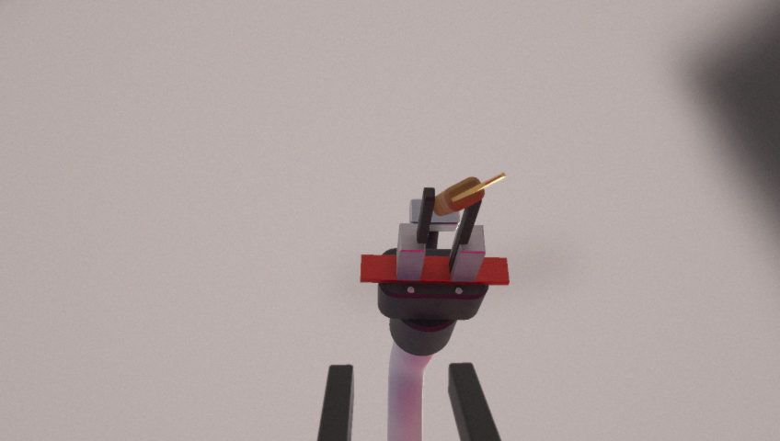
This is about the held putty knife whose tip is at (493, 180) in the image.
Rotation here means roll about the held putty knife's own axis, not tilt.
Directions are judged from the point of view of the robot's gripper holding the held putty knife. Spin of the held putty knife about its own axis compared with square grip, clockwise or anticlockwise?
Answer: clockwise

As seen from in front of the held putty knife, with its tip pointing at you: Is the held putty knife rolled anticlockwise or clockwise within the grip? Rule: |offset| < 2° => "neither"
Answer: anticlockwise

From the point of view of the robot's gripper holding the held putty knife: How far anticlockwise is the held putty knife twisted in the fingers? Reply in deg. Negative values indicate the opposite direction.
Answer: -28.6
